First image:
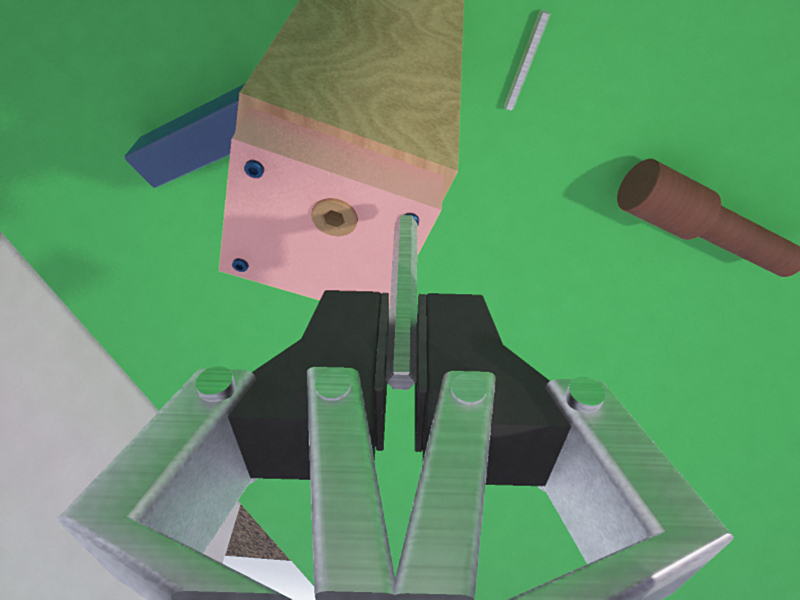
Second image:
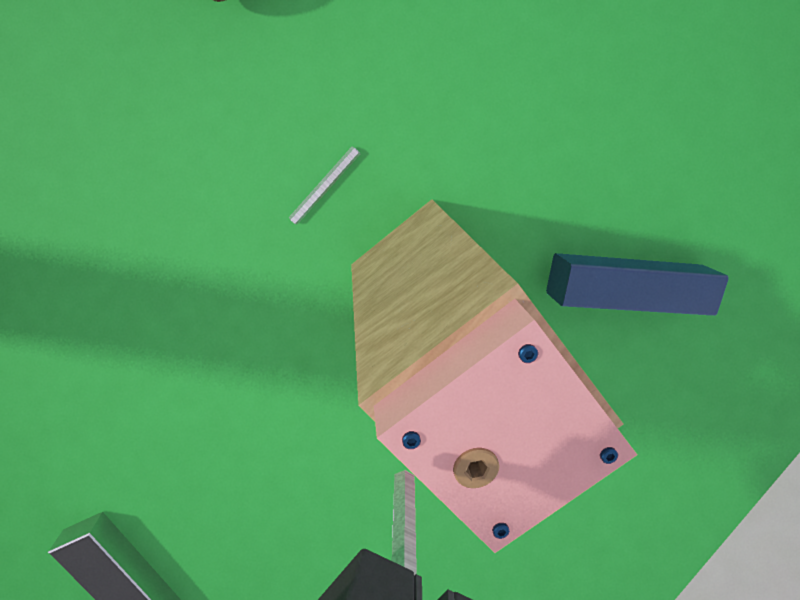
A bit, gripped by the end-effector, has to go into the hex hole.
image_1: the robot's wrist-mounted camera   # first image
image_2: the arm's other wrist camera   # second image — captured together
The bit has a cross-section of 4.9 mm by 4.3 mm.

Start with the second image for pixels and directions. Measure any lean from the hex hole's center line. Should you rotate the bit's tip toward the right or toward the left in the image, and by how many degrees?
Toward the left, 7°
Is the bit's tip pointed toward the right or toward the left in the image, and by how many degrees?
Toward the right, 7°
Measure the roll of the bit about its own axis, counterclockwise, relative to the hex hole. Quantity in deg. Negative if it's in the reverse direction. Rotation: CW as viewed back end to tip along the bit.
18
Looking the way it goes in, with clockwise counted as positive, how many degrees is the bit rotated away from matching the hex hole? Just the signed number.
-18
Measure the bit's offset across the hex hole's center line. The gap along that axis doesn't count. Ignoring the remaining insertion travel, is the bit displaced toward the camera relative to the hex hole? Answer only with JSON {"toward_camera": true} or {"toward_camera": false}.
{"toward_camera": true}
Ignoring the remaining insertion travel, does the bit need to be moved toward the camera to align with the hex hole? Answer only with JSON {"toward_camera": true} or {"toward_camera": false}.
{"toward_camera": false}
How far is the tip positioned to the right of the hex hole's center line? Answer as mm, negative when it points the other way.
-16
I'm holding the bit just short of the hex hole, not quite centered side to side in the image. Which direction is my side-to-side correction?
Rightward.
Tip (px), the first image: [405, 222]
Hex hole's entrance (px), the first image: [333, 220]
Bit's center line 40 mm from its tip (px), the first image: [401, 367]
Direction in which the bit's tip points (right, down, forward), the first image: [0.02, -0.67, 0.74]
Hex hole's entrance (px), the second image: [477, 470]
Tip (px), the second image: [404, 478]
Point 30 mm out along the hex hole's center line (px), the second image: [519, 582]
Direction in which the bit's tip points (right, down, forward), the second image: [0.00, -0.38, 0.92]
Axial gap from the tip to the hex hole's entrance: 6 mm
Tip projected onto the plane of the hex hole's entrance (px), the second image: [401, 460]
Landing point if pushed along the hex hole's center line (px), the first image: [408, 205]
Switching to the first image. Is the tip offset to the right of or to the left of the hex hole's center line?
Right
